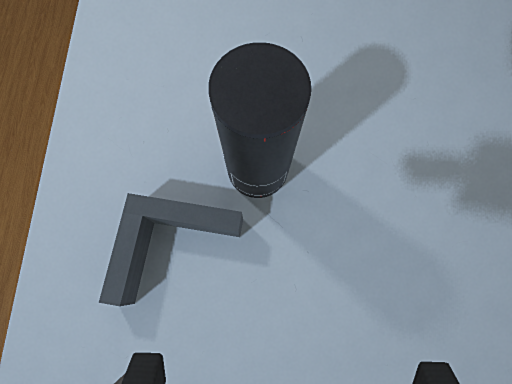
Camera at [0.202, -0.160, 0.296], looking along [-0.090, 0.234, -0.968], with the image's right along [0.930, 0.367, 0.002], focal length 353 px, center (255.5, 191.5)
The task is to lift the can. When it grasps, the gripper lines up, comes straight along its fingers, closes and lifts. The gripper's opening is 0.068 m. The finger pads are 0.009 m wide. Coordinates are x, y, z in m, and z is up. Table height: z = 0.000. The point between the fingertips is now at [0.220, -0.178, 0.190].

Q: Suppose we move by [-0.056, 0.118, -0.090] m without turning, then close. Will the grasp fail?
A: No.
